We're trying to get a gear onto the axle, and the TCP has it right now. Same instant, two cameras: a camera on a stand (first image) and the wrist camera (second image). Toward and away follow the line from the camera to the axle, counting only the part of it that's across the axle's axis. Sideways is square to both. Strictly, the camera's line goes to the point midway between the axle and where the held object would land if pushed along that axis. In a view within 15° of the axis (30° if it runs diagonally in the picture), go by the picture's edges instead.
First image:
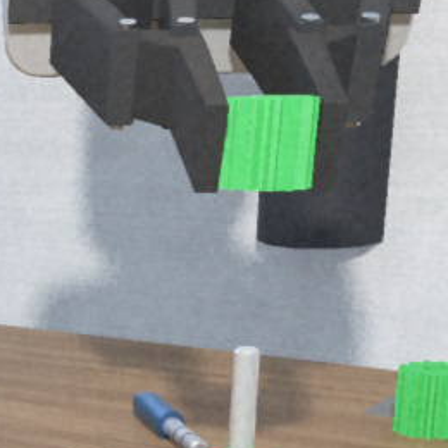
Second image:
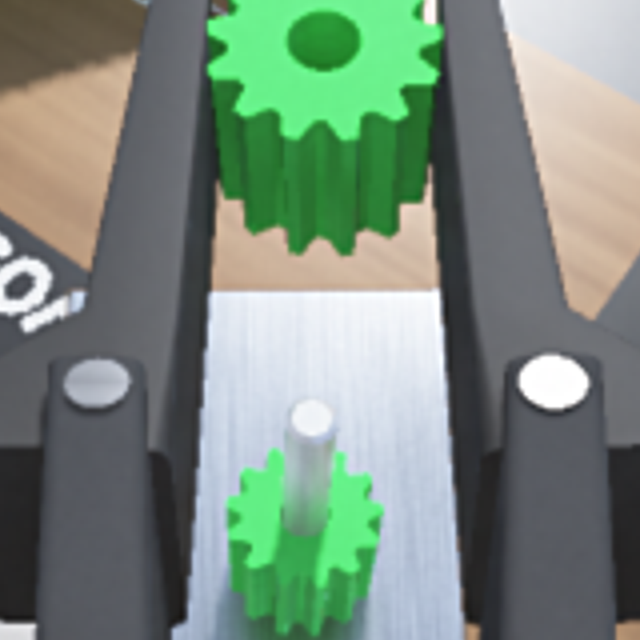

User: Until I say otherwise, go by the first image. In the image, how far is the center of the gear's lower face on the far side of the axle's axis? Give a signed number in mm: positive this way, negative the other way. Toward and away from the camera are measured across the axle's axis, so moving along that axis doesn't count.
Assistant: -8.1
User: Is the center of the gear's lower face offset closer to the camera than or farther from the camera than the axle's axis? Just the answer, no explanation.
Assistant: Closer
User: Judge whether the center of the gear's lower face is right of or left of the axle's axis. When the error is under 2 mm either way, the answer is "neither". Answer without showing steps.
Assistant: neither
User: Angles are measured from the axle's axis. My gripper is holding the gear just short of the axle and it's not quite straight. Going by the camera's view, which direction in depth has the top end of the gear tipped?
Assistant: Away from the camera
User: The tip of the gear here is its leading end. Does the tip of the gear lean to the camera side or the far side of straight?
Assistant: It leans to the camera side, by 3°.
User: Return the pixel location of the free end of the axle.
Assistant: [246, 348]
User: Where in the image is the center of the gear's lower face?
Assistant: [263, 187]
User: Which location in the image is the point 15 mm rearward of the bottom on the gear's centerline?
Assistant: [268, 125]
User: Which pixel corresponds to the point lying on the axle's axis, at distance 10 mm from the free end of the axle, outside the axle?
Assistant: [249, 310]
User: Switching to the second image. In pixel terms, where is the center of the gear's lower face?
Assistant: [324, 164]
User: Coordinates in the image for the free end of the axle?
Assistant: [311, 417]
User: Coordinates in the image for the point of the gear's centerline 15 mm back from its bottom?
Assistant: [324, 82]
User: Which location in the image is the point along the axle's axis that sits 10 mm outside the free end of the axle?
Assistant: [314, 381]
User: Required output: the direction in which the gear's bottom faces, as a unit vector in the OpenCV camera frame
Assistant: [0.01, 0.56, 0.83]
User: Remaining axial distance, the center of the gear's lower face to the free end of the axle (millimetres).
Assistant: 43.0 mm
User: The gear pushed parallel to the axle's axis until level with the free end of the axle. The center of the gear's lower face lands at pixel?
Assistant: [311, 358]
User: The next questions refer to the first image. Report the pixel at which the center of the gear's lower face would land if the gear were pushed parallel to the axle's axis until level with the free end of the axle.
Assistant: [252, 355]
